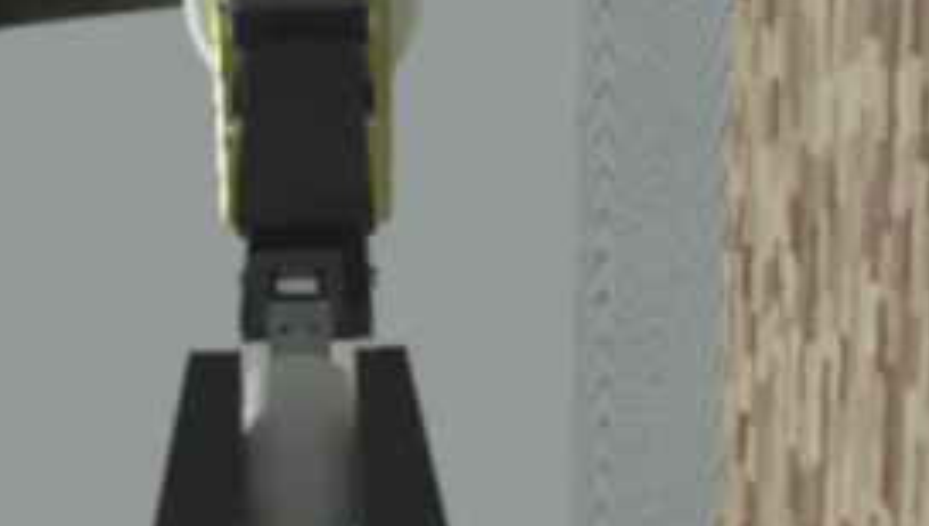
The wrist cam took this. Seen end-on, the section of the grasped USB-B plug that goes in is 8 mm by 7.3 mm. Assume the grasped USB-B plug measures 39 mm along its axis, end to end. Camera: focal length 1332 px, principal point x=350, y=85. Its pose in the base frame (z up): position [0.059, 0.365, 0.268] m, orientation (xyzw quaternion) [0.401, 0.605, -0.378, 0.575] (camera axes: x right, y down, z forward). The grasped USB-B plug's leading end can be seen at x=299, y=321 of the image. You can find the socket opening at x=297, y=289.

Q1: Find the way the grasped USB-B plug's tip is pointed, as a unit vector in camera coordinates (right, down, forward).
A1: [-0.03, -0.50, 0.86]
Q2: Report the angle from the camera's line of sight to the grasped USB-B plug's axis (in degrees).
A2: 40°
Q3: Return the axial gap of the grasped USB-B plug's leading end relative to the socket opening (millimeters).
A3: 35.9 mm
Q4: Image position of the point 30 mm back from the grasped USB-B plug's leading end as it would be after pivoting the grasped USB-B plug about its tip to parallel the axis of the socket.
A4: x=300, y=470
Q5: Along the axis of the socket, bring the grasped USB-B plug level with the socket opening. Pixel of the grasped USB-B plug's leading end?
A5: x=299, y=195
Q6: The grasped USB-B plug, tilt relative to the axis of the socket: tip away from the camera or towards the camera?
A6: towards
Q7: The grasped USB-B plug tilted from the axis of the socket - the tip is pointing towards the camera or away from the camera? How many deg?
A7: towards, 7°
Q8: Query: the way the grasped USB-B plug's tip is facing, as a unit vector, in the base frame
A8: [-0.12, -0.99, -0.01]
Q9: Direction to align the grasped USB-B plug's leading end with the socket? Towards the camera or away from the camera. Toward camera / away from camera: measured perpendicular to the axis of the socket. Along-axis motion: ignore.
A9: away
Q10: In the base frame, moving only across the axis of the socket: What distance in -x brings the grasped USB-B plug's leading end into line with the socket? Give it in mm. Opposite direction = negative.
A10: -17.2
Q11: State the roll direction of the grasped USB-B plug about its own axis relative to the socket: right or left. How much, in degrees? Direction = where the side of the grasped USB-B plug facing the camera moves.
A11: right, 1°
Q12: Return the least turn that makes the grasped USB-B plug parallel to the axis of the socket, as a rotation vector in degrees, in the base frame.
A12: [0, 0, 7]
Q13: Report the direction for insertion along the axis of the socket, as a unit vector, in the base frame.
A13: [0.00, -1.00, -0.01]
